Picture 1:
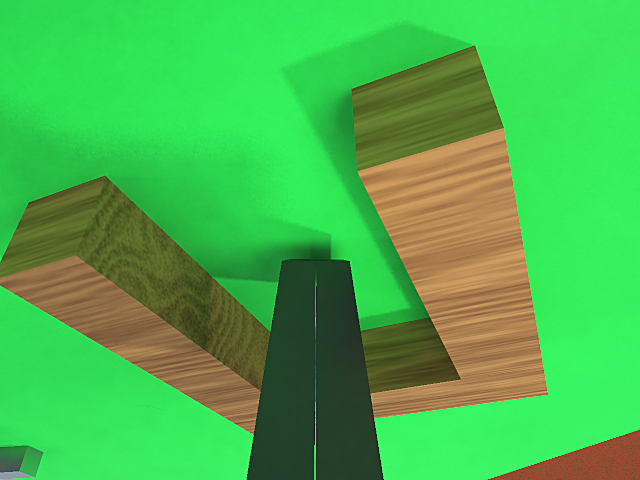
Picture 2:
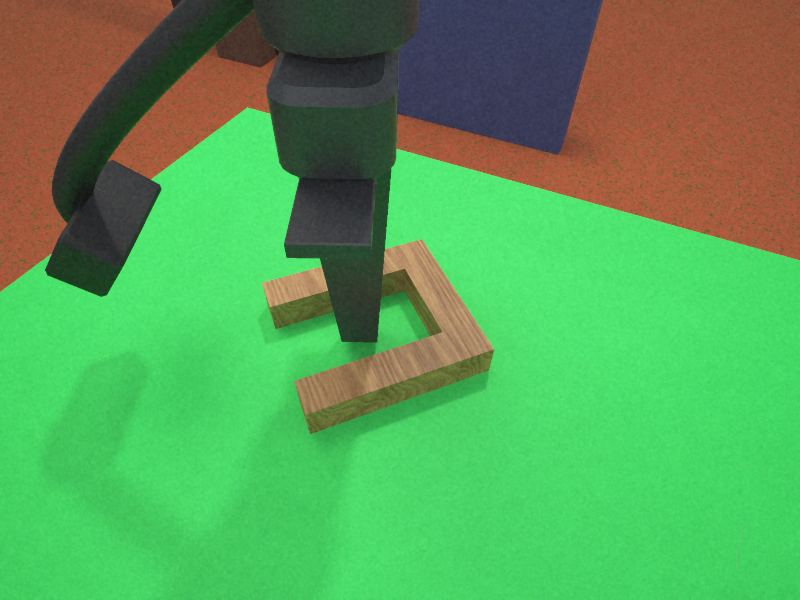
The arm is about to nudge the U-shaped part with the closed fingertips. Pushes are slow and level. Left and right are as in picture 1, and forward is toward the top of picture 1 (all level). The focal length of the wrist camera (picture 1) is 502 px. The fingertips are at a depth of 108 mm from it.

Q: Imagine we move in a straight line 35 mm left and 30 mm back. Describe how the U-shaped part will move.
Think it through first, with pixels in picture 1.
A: The push goes from [315, 278] to [185, 342].
In picture 1, it goes mostly left.
The center of mass is at [336, 326]. Projected to the push's height, it's at [336, 309].
The push's line passes above the center of mass.
Pushing left, above the center of mass, turns it counterclockwise.
Answer: It slides, and turns counterclockwise by about 10° (seen from above).

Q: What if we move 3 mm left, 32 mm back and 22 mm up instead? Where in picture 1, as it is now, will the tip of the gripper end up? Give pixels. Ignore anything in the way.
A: [305, 431]
